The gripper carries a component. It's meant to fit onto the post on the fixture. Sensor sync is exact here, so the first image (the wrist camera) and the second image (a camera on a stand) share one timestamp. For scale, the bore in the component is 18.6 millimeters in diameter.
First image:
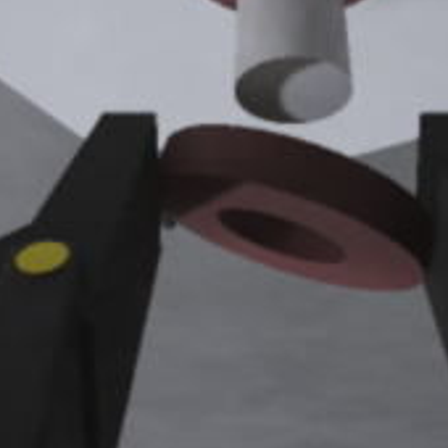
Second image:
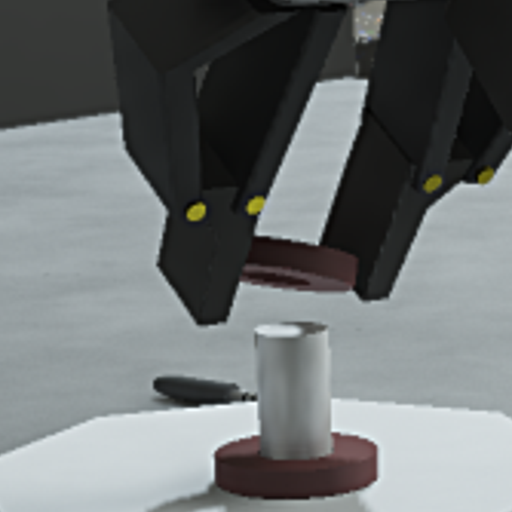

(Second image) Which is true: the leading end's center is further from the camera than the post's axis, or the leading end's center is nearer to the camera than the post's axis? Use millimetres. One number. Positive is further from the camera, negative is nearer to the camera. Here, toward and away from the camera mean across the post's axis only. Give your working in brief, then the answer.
The second image: leading end at [272, 277], post at [291, 328]
The first image: leading end at [294, 188], post at [293, 92]
Let g be the gap along the axis, d the offset away from the second image's camera, and s the offset to the right in the second image
s ≈ -4.0 mm
In the second image it looks 12.2 mm out along the axis: 0.98 g + 0.19 d = 12.2
In the first image it looks -0.3 mm across the axis (right is positive): -0.56 d - 0.83 s = -0.3
Solving: g = 11.2 mm, d = 6.5 mm
Answer: 6.5

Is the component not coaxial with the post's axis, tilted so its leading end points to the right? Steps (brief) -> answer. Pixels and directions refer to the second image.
Leading end at [272, 277]
10 mm back along its center line: [278, 236]
If it were straight, that would be at [270, 236]
The difference has a component of 7.4 px to the right
At about 4.23 px/mm, that's 7.4 / 4.23 = 1.7 mm
Its tail end leans asin(1.7 / 10) = 10° that way, so its leading end points to the left
Answer: no

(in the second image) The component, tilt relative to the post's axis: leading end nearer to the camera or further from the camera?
nearer
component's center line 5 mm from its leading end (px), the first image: [284, 223]
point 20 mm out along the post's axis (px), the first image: [297, 225]
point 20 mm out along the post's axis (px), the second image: [288, 244]
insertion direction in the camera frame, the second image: [0.03, 0.97, 0.25]
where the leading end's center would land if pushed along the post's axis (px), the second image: [274, 324]
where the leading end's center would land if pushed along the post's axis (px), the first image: [292, 120]
